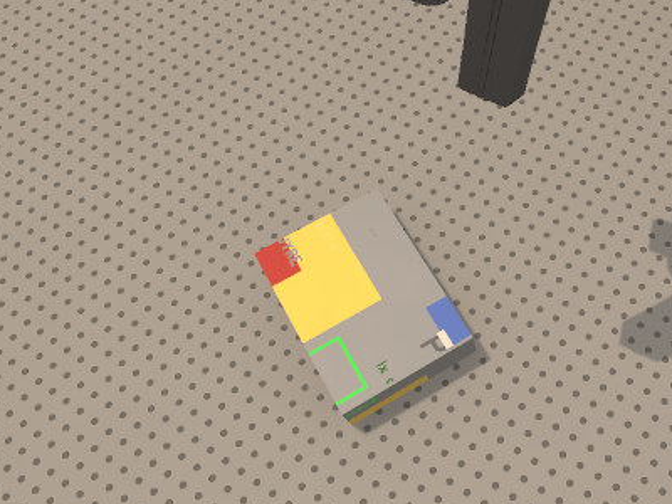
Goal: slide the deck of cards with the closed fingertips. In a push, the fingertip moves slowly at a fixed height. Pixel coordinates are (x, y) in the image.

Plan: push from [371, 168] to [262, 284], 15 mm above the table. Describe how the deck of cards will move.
It slides, and turns counterclockwise by about 20° (seen from above).
